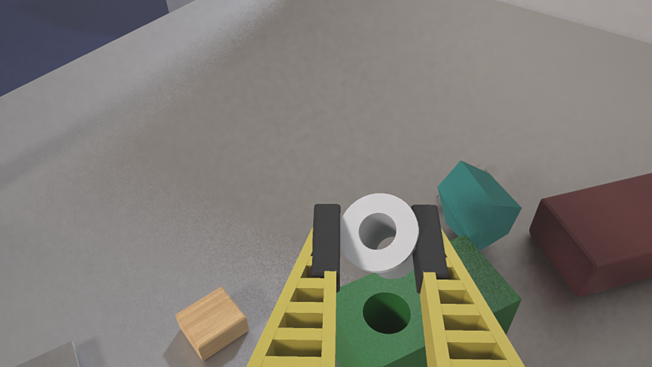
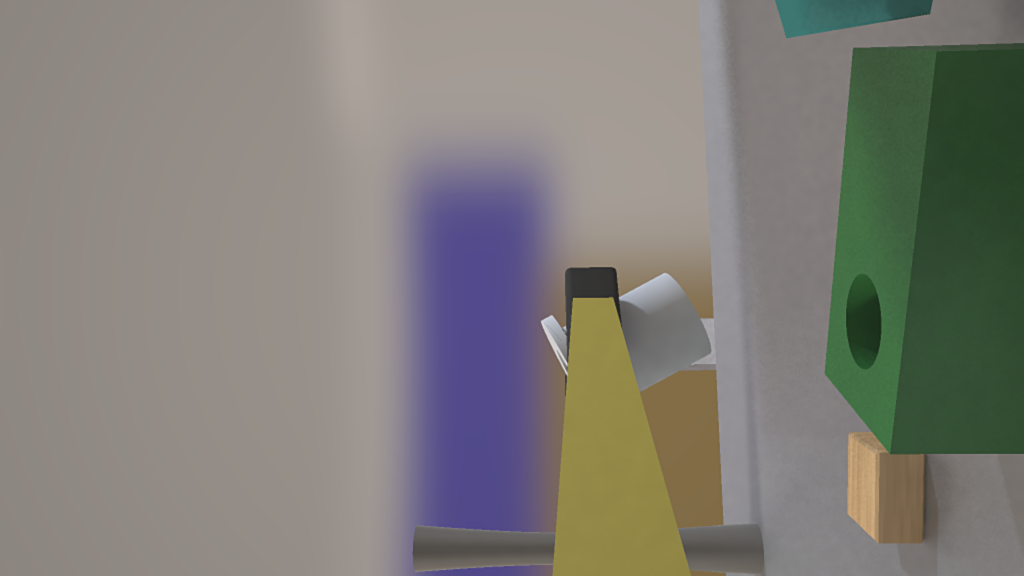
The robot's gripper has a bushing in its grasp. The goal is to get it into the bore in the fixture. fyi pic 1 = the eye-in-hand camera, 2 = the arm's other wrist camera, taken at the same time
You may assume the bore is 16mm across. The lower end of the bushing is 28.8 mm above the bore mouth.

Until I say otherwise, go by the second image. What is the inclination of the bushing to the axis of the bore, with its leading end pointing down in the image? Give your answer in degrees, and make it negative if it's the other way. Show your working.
Leading end at [686, 313]
10 mm back along its center line: [634, 341]
If it were straight, that would be at [627, 314]
The difference has a component of 27.1 px down in the image
At about 5.88 px/mm, that's 27.1 / 5.88 = 4.6 mm
Its rear end leans asin(4.6 / 10) = 27° that way, so its leading end points up in the image
Final answer: -27

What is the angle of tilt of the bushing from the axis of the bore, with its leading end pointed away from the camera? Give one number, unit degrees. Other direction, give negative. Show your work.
If it were straight, the bushing would be seen about 81° from end-on
It's seen about 78° from end-on
Its rear end leans 81 - 78 = 3° toward the camera, so its leading end points away from the camera
Final answer: 3

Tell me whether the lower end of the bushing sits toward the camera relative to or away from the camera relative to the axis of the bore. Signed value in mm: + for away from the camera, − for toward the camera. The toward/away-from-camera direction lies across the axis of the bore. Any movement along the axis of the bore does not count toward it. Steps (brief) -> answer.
The second image: leading end at [686, 313], bore at [862, 321]
The first image: leading end at [392, 253], bore at [386, 312]
Let g be the gap along the axis, d the offset away from the second image's camera, and s the offset downward in the second image
s ≈ -1.7 mm
In the second image it looks 27.6 mm out along the axis: 0.94 g + 0.34 d = 27.6
In the first image it looks -0.3 mm across the axis (right is positive): -0.83 d - 0.56 s = -0.3
Solving: g = 28.8 mm, d = 1.5 mm
Final answer: 1.5
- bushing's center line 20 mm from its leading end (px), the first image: [379, 233]
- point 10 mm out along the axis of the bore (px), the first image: [388, 295]
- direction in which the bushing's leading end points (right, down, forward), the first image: [0.29, 0.37, 0.88]
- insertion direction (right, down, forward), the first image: [0.01, 0.72, 0.70]
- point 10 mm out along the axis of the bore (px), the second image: [801, 322]
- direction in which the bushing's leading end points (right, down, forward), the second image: [0.88, -0.47, 0.04]
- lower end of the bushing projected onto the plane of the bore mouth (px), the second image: [859, 311]
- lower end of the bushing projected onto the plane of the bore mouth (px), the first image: [386, 306]
